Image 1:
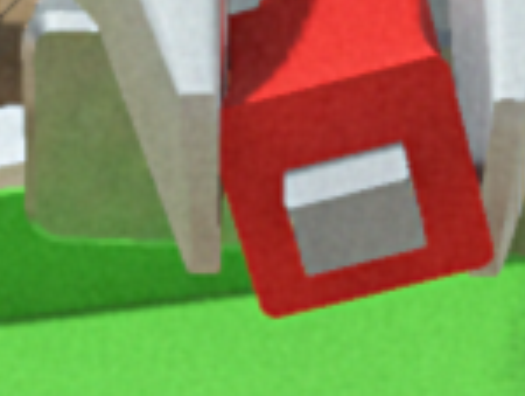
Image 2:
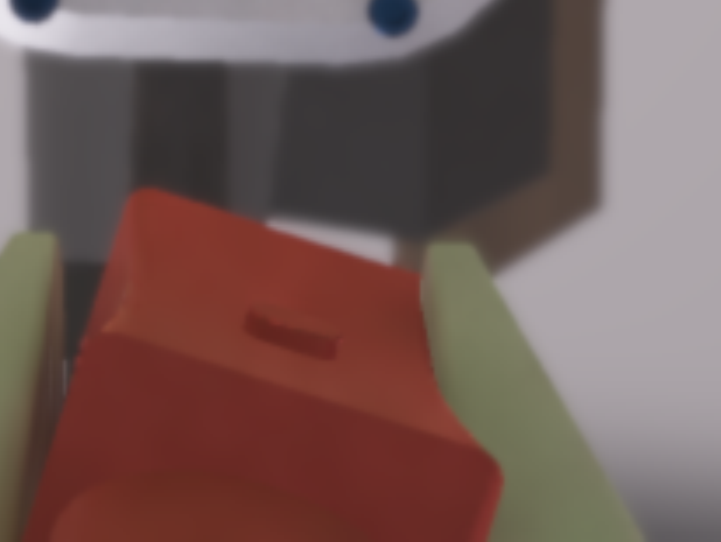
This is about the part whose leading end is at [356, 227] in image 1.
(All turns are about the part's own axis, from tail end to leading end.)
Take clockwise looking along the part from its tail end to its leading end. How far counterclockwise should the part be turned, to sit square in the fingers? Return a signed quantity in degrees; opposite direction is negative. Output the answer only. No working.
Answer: 16.1
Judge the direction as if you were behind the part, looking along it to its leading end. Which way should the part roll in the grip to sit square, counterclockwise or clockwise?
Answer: Counterclockwise
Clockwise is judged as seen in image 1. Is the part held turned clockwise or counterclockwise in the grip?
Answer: Counterclockwise
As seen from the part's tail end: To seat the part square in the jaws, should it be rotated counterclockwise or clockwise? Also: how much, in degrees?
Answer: 16.1° counterclockwise
